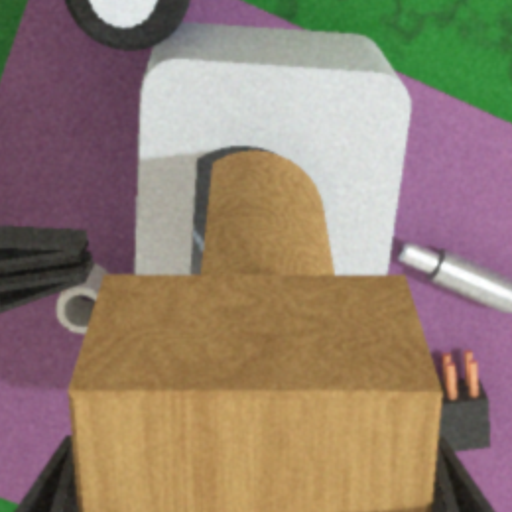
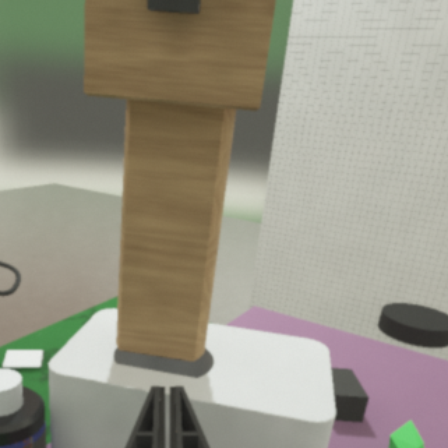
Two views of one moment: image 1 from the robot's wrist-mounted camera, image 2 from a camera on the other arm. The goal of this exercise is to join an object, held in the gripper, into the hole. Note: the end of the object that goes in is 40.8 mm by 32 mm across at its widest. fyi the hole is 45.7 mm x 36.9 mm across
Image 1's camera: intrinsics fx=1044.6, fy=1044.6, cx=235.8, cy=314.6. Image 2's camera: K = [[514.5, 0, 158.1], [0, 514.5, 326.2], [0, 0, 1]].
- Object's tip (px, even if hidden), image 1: [253, 217]
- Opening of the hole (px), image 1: [241, 220]
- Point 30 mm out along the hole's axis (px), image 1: [242, 259]
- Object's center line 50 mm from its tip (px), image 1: [254, 290]
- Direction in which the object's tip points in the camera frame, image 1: [0.01, -0.45, 0.89]
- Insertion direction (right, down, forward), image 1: [-0.01, -0.43, 0.90]
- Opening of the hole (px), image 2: [163, 356]
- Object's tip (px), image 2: [160, 345]
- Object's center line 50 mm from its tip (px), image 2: [169, 239]
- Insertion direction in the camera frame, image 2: [-0.06, 0.91, 0.41]
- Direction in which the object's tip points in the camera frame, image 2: [-0.07, 0.90, 0.44]
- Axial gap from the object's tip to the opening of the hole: 3.4 mm
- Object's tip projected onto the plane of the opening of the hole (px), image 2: [160, 352]
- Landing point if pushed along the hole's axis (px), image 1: [253, 213]
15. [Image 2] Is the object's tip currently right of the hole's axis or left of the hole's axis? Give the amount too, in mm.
Left, 1.9 mm
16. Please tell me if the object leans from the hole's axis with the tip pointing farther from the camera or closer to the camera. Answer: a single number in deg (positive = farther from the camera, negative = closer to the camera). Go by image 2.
2
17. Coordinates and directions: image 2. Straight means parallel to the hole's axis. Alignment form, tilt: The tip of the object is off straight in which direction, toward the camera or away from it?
The tip is off straight by 2° away from the camera.
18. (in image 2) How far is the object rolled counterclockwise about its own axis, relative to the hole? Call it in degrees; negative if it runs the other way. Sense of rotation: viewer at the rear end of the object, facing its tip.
4
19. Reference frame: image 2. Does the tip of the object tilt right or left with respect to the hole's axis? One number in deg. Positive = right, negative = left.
-1
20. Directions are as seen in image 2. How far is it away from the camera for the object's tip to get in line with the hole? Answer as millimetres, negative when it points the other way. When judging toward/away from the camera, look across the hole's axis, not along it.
-4.0
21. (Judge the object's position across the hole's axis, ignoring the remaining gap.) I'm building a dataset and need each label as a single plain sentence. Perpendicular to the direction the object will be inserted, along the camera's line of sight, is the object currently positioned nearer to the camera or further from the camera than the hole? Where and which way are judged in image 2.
It is positioned further from the camera.
